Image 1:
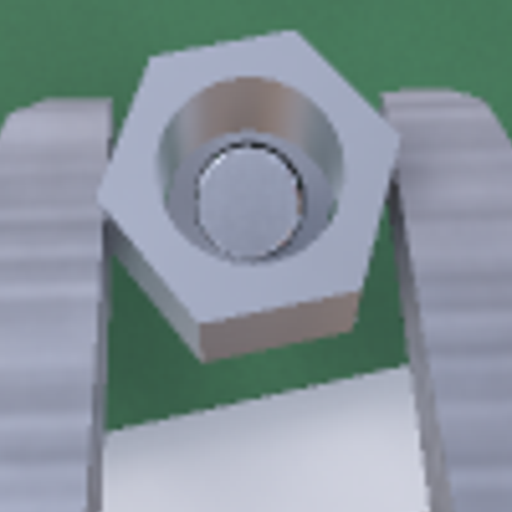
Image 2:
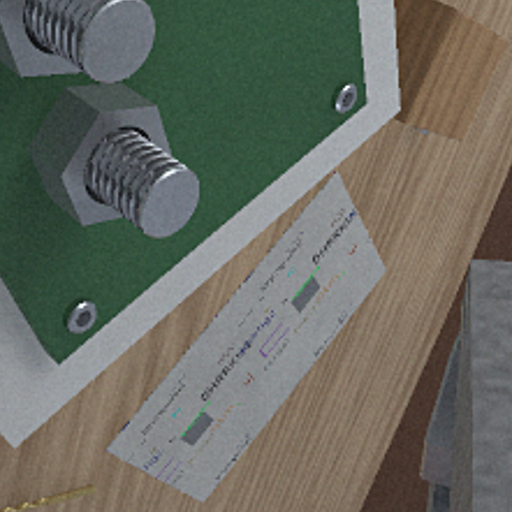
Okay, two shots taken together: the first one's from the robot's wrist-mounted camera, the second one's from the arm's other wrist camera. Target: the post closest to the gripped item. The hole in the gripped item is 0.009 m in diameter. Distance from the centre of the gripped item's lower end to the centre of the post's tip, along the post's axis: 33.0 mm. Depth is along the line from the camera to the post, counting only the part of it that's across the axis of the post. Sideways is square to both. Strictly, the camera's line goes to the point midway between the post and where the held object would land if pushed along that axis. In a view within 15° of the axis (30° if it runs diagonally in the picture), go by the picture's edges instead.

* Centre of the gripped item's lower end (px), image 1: [249, 216]
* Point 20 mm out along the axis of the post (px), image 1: [242, 210]
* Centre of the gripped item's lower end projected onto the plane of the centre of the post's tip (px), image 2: [172, 209]
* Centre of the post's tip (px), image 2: [171, 204]
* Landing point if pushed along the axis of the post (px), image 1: [256, 202]
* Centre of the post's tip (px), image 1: [247, 202]
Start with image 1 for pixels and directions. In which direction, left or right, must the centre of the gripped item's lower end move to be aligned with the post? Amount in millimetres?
1 mm left
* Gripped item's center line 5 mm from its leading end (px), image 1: [249, 180]
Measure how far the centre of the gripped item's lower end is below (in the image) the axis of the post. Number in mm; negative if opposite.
0
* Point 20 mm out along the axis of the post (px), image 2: [322, 309]
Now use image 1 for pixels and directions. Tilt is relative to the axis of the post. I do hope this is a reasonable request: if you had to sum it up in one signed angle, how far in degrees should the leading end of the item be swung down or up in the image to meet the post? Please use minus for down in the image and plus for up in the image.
+21°
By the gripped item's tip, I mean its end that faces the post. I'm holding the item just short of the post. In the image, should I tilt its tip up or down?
Up
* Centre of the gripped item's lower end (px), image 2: [444, 391]
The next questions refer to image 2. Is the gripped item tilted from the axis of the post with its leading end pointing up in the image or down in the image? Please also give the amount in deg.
16° down
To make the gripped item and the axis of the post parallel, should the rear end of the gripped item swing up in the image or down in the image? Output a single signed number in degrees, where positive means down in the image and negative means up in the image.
16
